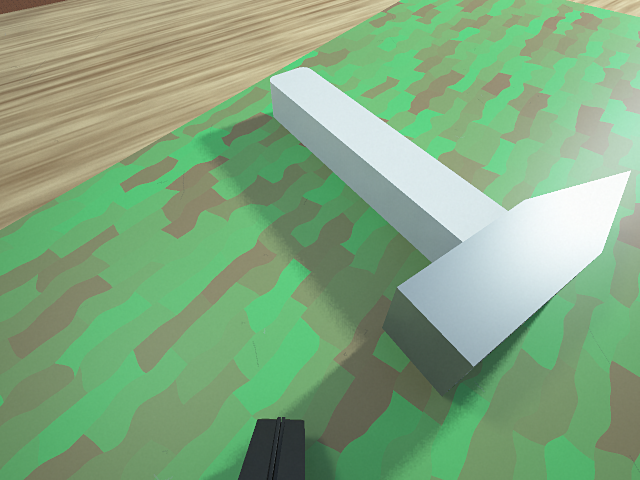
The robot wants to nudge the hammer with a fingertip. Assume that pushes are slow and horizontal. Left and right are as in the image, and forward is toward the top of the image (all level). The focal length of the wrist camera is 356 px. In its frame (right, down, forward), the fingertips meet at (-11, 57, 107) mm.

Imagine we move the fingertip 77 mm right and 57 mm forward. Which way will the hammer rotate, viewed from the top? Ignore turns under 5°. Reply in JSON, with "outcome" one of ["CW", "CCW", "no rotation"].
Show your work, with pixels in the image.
The push goes from (281, 429) to (482, 271).
In the image, it goes mostly right.
The center of mass is at (495, 261). Projected to the push's height, it's at (486, 272).
The push's line passes through the center of mass.
Pushing right, through the center of mass, slides it with almost no turn.
Answer: {"outcome": "no rotation"}
